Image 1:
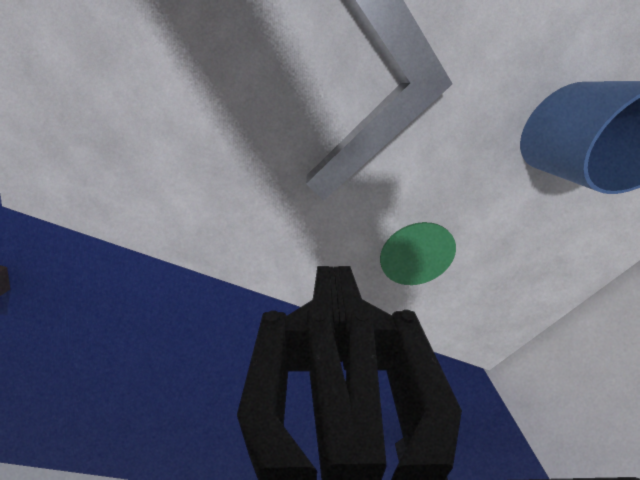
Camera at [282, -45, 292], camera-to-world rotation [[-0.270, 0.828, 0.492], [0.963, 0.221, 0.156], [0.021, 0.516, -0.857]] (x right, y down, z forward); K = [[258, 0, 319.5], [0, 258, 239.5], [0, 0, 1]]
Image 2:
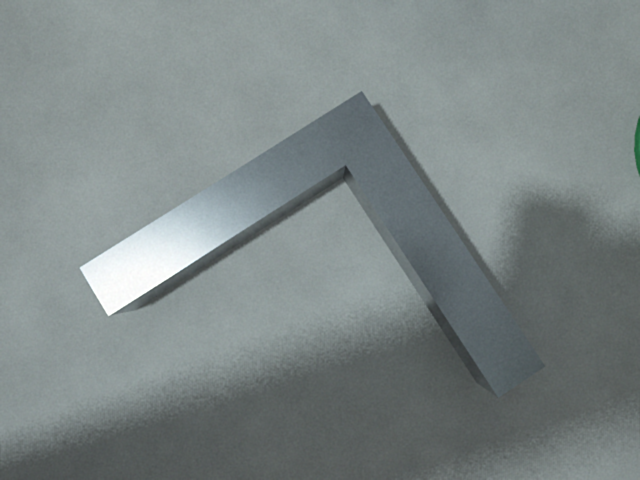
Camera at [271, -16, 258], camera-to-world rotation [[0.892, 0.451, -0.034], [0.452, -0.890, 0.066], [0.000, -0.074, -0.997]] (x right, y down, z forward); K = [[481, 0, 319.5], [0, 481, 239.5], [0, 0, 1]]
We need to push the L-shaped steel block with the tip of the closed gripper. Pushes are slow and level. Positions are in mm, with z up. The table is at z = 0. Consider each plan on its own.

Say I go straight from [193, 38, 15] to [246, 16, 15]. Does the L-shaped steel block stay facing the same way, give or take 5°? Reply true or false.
true

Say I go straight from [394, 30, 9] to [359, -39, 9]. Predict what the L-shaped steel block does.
It slides, and turns clockwise by about 25° (seen from above).

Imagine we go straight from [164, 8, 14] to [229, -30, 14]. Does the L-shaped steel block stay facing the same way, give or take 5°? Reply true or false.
false

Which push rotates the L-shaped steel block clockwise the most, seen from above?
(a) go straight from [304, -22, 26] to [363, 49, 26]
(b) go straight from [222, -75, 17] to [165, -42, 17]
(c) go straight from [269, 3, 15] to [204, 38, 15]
(b)
